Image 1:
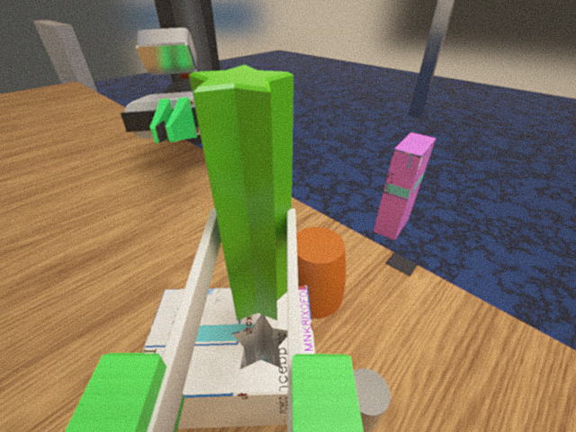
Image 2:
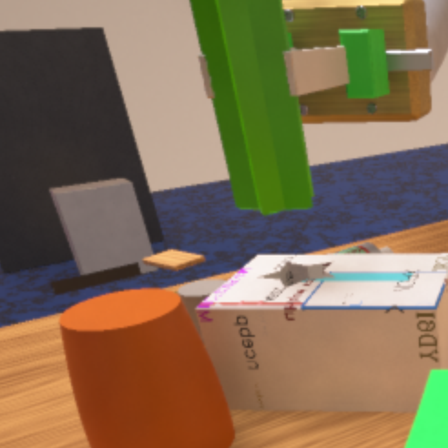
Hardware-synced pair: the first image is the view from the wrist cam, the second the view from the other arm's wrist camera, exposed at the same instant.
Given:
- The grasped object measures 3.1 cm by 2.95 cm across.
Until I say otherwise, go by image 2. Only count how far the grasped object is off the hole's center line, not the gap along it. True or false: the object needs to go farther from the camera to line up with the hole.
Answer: True
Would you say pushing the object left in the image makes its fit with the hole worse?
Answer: Yes
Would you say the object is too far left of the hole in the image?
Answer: Yes
